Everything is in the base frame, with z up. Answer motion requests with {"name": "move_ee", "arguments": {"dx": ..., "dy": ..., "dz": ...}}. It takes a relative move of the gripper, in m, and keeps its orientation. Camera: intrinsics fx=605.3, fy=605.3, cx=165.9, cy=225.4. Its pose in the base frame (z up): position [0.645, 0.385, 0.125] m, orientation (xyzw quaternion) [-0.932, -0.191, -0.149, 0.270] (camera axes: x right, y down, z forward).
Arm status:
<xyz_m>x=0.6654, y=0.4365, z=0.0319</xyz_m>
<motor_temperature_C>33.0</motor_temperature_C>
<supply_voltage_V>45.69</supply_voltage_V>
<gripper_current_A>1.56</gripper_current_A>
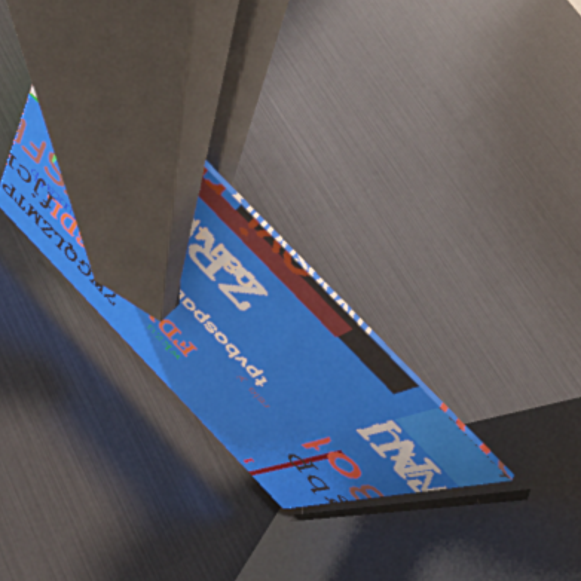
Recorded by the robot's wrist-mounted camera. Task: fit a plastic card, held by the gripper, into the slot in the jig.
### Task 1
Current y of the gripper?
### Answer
0.4365
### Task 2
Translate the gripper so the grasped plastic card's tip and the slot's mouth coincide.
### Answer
{"name": "move_ee", "arguments": {"dx": 0.0020, "dy": -0.0013, "dz": 0.0000}}
